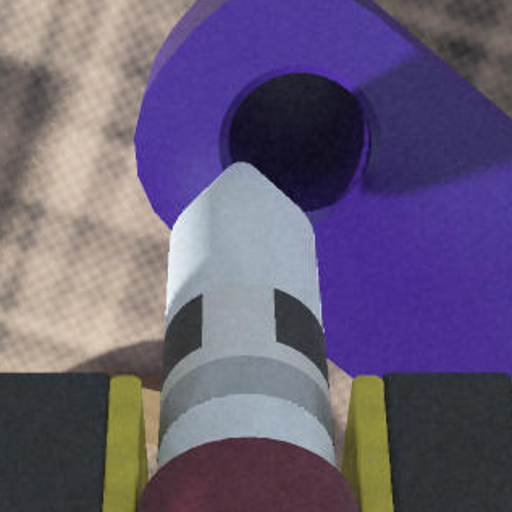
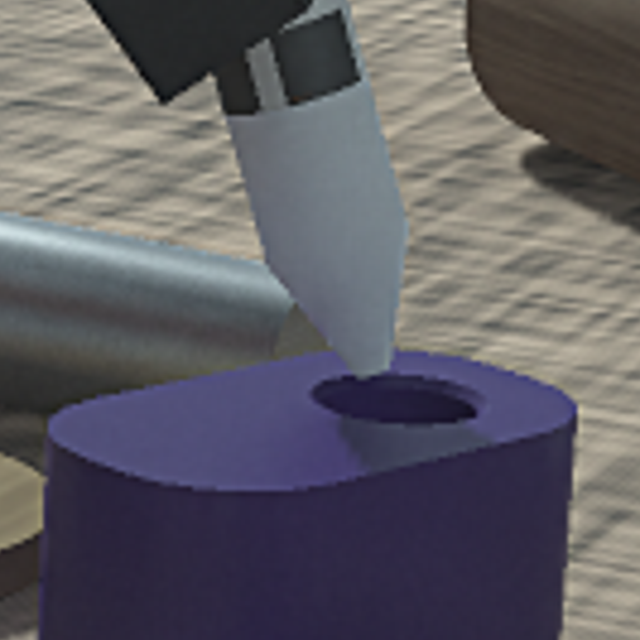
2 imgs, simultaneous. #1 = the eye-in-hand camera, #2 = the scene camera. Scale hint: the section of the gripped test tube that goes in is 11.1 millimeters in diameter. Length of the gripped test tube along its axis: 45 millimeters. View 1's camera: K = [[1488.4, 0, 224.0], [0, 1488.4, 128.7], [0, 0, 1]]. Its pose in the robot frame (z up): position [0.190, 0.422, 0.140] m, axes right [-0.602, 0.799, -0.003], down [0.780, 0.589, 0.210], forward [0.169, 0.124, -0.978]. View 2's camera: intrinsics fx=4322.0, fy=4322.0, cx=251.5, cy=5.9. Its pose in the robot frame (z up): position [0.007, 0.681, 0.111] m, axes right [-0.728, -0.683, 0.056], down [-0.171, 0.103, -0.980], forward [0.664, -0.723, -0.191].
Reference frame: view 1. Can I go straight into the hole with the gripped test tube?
No. Tilt the gripped test tube's back end 19 degrees toward the top of the picture, pivoting on its tip. Move the gripped test tube 4.9 mm right and 2.5 mm toward the top of the picture. Then guide it straight in.
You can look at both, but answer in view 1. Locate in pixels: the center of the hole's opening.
(300, 145)
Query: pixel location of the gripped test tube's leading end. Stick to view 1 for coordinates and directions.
(241, 176)
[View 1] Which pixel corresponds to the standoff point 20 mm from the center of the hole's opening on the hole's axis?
(314, 209)
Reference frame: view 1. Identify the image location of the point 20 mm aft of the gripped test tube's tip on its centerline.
(244, 329)
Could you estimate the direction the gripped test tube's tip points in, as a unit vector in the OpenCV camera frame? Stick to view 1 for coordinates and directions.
[0.00, -0.51, 0.86]
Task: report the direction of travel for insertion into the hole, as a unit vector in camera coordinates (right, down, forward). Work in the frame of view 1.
[0.00, -0.21, 0.98]
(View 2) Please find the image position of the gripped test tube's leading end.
(372, 370)
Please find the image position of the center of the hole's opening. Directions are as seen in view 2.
(399, 398)
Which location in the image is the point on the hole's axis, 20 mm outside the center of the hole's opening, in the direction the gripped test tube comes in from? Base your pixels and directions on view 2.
(416, 137)
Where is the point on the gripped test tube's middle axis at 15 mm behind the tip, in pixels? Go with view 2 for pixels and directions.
(320, 183)
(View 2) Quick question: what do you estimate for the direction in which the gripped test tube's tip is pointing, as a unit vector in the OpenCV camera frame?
[0.26, 0.95, 0.15]
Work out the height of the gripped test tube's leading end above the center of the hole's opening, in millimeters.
0.6
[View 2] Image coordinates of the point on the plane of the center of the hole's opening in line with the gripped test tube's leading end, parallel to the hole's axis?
(371, 378)
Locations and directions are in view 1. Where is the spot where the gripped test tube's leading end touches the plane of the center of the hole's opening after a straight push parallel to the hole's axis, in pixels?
(241, 174)
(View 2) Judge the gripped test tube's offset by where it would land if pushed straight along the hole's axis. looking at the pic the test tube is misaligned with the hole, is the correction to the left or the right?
to the right
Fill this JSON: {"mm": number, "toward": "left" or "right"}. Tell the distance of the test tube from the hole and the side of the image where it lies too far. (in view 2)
{"mm": 2.2, "toward": "left"}
